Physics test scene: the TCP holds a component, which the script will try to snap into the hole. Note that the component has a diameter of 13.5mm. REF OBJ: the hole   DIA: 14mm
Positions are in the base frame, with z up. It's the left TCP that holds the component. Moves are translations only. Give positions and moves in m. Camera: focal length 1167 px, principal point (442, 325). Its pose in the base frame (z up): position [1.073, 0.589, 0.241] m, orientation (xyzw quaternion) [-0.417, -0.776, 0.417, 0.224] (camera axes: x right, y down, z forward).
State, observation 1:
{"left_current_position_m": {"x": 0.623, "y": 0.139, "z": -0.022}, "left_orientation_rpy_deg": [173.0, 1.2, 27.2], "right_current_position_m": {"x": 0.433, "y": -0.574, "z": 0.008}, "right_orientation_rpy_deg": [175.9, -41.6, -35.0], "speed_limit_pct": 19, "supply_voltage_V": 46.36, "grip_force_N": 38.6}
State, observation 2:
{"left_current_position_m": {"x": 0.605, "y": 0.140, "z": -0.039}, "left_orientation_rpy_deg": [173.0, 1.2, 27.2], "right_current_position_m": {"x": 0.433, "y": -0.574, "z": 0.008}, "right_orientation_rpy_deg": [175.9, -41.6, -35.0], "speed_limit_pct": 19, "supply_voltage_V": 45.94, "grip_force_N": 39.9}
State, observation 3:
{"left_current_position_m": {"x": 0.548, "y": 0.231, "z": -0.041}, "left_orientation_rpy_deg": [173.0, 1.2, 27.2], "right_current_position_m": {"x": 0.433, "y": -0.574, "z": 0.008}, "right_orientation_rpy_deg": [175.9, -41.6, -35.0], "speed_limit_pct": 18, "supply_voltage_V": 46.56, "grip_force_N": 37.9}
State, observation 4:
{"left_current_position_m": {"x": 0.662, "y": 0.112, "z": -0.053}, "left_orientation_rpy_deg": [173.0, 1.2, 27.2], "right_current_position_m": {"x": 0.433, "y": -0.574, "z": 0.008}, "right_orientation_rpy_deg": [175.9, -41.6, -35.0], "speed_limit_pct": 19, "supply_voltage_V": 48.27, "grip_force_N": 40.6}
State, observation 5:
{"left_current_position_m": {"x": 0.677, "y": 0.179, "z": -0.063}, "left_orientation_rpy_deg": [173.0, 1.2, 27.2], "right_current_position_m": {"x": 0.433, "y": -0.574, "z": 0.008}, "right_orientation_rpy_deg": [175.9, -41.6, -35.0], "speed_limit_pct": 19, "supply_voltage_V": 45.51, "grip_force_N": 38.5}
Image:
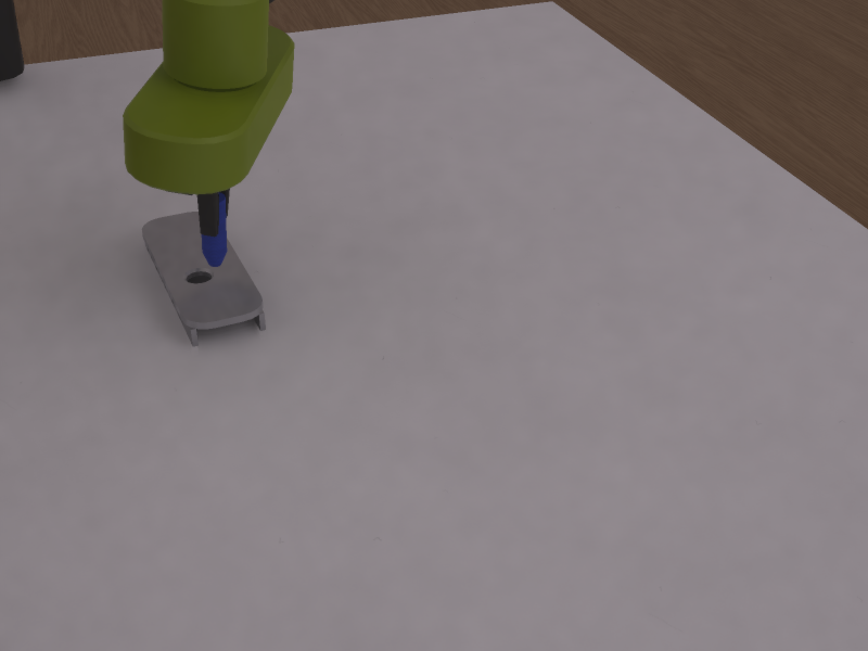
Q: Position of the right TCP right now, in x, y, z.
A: {"x": 0.433, "y": -0.574, "z": 0.008}

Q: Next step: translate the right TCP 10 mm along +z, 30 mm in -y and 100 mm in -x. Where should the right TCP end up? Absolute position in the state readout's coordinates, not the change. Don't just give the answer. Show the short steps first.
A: Now at {"x": 0.433, "y": -0.574, "z": 0.008}
Move by {"x": -0.100, "y": -0.030, "z": 0.010}
x: 0.433 - 0.100 = 0.333
y: -0.574 - 0.030 = -0.604
z: 0.008 + 0.010 = 0.018
Final answer: {"x": 0.333, "y": -0.604, "z": 0.018}

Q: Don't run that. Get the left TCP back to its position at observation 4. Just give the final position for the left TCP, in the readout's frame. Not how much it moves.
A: {"x": 0.662, "y": 0.112, "z": -0.053}

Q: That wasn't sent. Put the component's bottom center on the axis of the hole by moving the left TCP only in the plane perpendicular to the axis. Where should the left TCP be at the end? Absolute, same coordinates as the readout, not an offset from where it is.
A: {"x": 0.682, "y": 0.170, "z": -0.063}
